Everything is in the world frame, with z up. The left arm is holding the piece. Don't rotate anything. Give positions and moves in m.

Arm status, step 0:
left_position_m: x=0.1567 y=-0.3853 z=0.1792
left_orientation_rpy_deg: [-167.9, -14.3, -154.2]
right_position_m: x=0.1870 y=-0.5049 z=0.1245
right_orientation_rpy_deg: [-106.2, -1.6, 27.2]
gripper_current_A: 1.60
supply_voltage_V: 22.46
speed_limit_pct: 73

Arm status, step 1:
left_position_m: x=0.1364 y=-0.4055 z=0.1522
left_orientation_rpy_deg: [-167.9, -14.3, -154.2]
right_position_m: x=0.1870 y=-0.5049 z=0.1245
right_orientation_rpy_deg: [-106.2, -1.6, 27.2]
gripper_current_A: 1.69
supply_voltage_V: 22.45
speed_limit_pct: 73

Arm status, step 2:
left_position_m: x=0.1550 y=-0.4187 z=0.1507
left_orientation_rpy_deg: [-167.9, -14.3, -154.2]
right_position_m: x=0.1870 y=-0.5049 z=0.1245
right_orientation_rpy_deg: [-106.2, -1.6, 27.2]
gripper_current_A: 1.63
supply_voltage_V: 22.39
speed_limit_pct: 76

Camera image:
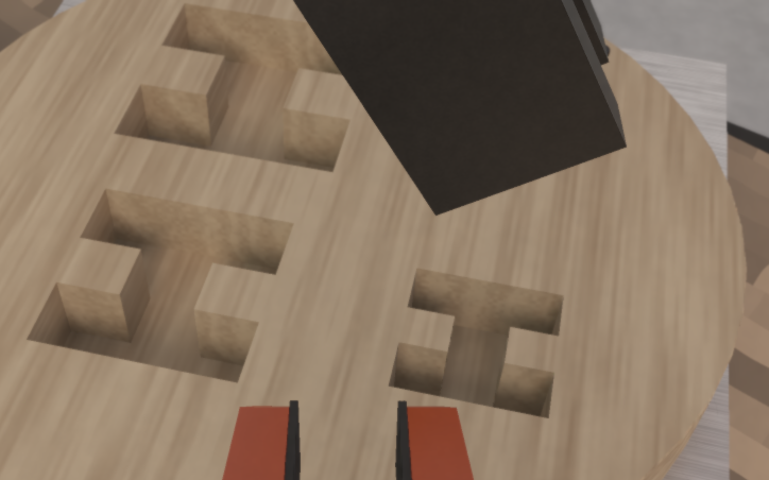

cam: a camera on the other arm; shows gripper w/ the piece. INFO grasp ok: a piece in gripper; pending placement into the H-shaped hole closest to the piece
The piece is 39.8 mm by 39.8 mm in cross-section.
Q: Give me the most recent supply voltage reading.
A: 22.39 V
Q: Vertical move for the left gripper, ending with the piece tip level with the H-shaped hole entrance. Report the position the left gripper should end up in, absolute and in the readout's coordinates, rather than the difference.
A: x=0.1550 y=-0.4187 z=0.0756
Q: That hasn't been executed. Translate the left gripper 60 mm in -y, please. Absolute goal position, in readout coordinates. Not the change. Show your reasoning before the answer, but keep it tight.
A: Now at x=0.1550 y=-0.4187 z=0.1507
Move by x=0.0000 y=-0.0600 z=0.0000
x: 0.1550 + 0.0000 = 0.1550
y: -0.4187 - 0.0600 = -0.4787
z: 0.1507 + 0.0000 = 0.1507
Final answer: x=0.1550 y=-0.4787 z=0.1507
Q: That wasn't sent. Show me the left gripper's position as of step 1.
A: x=0.1364 y=-0.4055 z=0.1522
